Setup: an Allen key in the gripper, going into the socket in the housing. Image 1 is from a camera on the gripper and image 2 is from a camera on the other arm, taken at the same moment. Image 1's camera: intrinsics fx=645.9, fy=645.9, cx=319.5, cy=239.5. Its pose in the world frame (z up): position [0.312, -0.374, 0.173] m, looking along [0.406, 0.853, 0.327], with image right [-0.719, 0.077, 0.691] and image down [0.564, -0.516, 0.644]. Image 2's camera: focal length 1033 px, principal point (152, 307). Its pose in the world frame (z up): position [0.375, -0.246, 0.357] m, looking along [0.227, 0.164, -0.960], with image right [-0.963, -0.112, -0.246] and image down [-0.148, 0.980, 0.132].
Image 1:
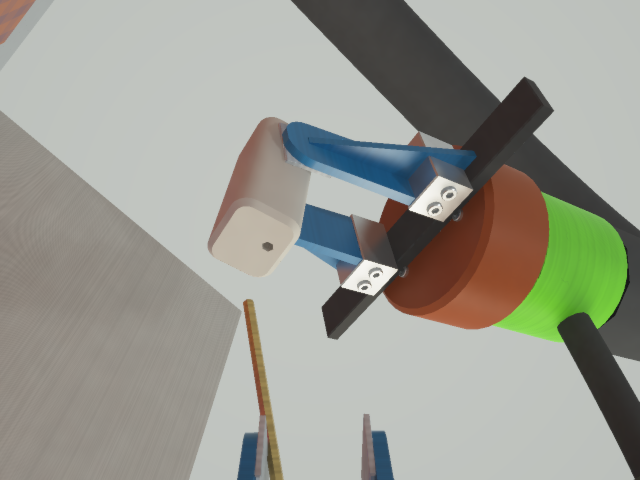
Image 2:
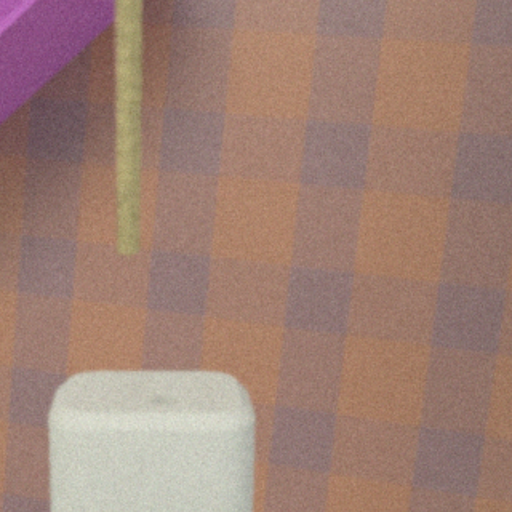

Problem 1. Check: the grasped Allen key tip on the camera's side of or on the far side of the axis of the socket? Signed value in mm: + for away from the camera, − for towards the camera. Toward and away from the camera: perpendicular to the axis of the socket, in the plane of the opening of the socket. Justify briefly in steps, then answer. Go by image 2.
Image 2: leading end at (127, 250), socket at (163, 401)
Image 1: leading end at (248, 301), socket at (267, 246)
Let g be the gap along the axis, d the offset away from image 2's camera, and s the offset to the right in image 2
s ≈ -4.6 mm
In image 2 it looks 19.2 mm out along the axis: 0.95 g + 0.31 d + 0.01 s = 19.2
In image 1 it looks -1.7 mm across the axis (right is positive): -0.95 d + 0.3 s = -1.7
Solving: g = 20.1 mm, d = 0.3 mm
So: 0.3

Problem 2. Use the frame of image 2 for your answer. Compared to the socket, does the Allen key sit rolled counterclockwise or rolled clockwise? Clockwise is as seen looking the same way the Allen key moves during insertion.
counterclockwise

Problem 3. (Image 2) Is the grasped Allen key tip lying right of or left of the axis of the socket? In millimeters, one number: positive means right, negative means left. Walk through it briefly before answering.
Leading end at (127, 250), socket at (163, 401)
Gap along the axis ≈ 20.1 mm
Pushed straight in, it lands at (128, 400)
Its miss has a component of 34.8 px left
Scale that way ≈ 7.55 px/mm
Offset = 34.8 / 7.55 = 4.6 mm
So: -4.6

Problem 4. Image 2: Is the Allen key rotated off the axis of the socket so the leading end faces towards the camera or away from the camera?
away
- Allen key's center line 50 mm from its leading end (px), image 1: (276, 474)
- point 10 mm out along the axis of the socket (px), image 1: (262, 268)
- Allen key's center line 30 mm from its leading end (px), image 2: (128, 17)
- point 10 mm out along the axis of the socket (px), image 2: (163, 327)
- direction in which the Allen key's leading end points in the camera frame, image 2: [-0.01, 0.85, 0.52]
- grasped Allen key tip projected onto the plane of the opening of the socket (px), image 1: (259, 255)

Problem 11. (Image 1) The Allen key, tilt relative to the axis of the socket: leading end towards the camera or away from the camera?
towards

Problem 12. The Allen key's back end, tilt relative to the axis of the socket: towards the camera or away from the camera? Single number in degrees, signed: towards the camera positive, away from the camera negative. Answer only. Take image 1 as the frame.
-5
